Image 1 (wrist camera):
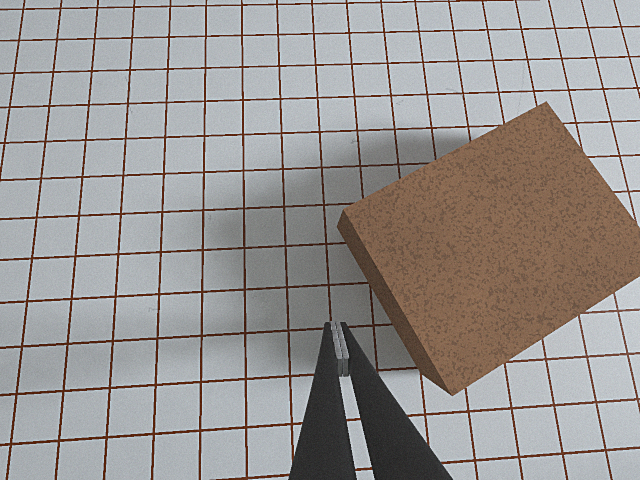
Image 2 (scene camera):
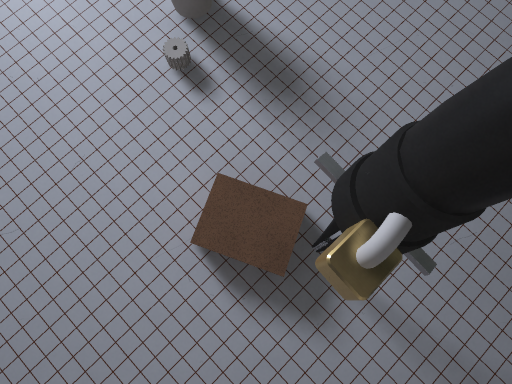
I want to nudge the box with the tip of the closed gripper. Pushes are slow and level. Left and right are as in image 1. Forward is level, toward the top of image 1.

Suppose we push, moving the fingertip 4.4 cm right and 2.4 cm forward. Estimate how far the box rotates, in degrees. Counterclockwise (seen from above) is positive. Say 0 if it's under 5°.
0

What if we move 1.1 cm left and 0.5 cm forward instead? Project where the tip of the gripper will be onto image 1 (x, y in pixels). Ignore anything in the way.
(309, 317)

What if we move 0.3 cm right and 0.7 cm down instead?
(341, 326)

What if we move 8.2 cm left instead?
(137, 328)
